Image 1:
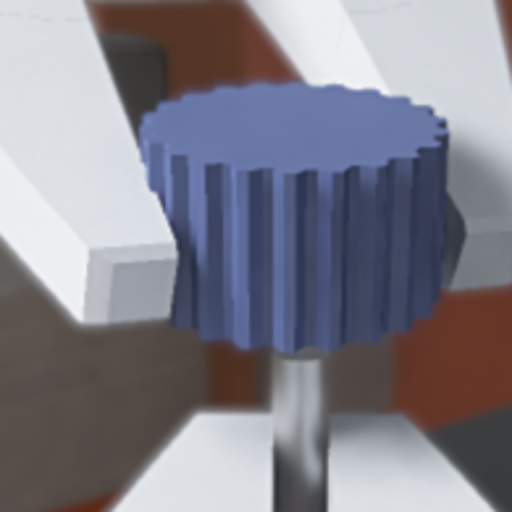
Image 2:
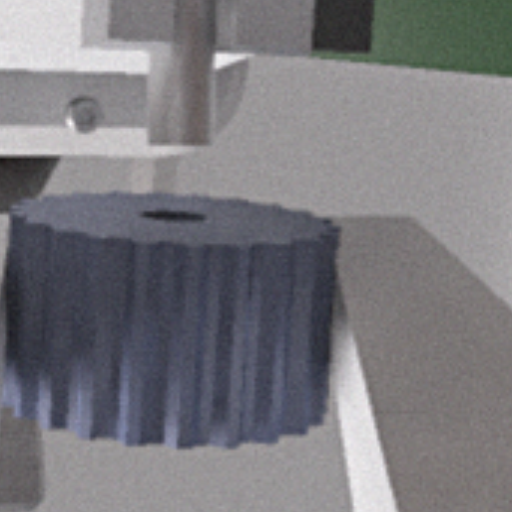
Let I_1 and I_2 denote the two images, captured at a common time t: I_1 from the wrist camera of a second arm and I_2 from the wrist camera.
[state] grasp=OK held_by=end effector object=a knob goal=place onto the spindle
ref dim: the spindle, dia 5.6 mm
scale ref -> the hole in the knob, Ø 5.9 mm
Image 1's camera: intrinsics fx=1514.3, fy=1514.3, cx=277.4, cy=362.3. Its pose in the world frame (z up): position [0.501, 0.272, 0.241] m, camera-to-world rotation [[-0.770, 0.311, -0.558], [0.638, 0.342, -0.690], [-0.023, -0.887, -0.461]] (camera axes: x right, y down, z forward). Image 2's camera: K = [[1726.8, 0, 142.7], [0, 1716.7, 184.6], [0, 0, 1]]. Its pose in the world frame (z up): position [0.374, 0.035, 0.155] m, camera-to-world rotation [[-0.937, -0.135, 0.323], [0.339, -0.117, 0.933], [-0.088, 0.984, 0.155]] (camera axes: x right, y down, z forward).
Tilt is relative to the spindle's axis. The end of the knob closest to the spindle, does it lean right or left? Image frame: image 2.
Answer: It leans right.

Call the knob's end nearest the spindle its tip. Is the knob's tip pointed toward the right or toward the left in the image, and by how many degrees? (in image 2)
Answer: Toward the right, 2°

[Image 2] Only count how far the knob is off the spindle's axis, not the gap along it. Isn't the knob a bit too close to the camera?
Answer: Yes

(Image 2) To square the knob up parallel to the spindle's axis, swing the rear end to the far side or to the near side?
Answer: Near side

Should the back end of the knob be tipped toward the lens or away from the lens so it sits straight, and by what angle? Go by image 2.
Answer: Toward the lens, 7°

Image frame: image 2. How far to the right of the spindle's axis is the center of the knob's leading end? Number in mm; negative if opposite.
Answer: -0.4
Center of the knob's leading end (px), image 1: (293, 289)
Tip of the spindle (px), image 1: (301, 352)
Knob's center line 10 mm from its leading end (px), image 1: (293, 188)
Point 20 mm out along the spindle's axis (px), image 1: (302, 143)
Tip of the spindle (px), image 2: (180, 145)
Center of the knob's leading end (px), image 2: (174, 216)
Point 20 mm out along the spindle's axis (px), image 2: (177, 379)
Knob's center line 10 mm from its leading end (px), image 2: (167, 331)
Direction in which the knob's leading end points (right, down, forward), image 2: [0.05, -0.99, -0.14]
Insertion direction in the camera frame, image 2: [0.01, -1.00, -0.02]
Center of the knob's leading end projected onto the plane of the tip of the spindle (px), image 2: (175, 145)
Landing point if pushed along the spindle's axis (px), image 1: (292, 349)
